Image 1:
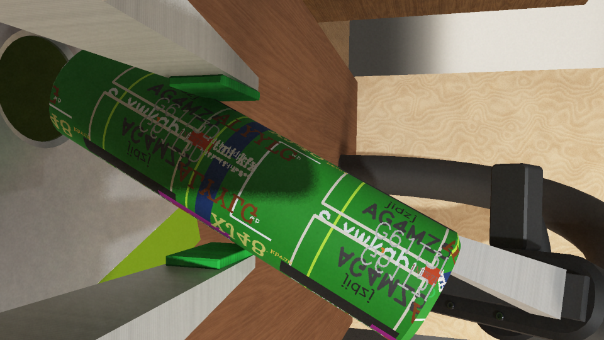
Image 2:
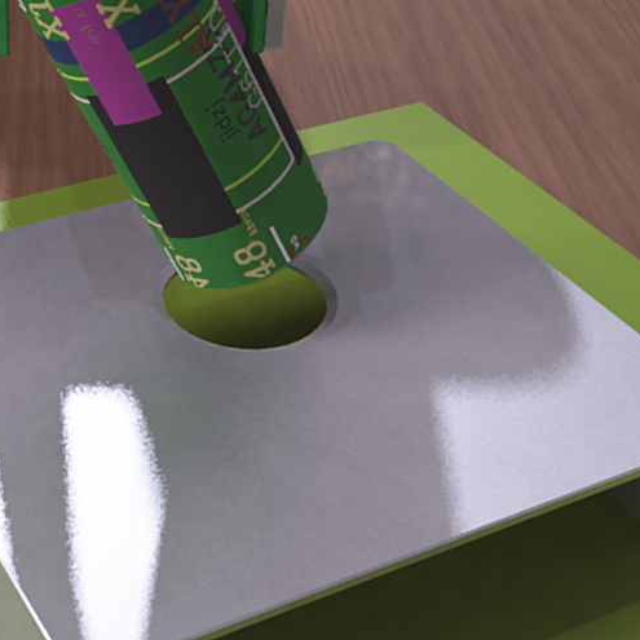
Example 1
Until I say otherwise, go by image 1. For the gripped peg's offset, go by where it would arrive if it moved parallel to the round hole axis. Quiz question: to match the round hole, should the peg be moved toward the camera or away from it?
Toward it
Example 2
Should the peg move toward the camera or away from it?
toward
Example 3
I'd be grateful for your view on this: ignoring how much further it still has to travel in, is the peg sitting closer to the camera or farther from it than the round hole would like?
farther
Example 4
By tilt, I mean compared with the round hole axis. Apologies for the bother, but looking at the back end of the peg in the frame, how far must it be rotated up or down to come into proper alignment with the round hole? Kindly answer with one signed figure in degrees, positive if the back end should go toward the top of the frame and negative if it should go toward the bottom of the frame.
+27°
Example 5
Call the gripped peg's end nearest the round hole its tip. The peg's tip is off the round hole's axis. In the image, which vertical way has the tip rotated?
Up
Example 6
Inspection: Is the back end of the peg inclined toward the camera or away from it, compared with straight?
The back end is inclined 6° toward the camera.
